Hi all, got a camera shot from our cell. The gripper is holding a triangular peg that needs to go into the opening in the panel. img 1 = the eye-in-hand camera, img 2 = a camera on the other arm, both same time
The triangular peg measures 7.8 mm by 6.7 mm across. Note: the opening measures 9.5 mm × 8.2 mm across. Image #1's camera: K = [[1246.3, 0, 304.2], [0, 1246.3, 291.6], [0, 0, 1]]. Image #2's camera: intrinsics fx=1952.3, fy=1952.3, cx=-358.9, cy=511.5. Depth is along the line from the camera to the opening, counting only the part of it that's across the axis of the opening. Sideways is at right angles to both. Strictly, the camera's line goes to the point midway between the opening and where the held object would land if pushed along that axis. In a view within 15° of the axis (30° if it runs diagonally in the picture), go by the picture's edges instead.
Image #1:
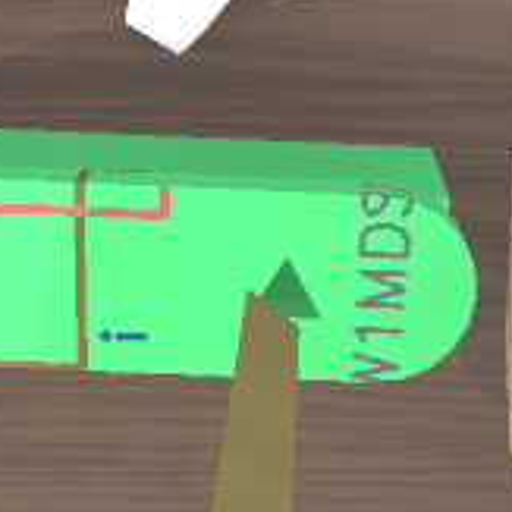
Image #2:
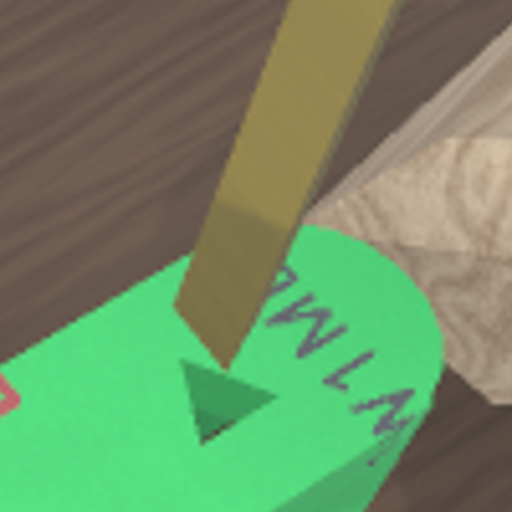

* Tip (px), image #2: (220, 329)
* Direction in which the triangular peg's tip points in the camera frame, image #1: [0.01, -0.35, 0.94]
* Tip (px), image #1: (261, 320)
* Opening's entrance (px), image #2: (220, 399)

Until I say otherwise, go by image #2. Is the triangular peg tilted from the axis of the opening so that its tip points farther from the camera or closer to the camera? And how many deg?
0 degrees
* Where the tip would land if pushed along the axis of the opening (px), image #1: (265, 286)

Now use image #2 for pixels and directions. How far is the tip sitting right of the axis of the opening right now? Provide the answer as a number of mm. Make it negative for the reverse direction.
-2.4

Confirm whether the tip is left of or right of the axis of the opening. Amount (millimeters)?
2.4 mm left
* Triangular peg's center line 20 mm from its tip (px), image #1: (253, 393)
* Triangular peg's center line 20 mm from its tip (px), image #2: (284, 179)
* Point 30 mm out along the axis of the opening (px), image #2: (318, 187)

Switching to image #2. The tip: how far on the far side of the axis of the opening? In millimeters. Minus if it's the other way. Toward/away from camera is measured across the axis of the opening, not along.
-1.7

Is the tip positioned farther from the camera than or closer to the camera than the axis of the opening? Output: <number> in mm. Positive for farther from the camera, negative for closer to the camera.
-1.7
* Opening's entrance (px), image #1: (285, 297)
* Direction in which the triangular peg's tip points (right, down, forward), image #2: [0.01, 0.49, 0.87]

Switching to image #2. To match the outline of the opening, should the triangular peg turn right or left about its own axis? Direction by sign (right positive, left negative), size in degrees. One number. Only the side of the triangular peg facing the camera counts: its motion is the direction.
-24
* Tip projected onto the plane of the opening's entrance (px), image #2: (188, 402)
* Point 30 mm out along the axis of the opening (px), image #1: (280, 400)
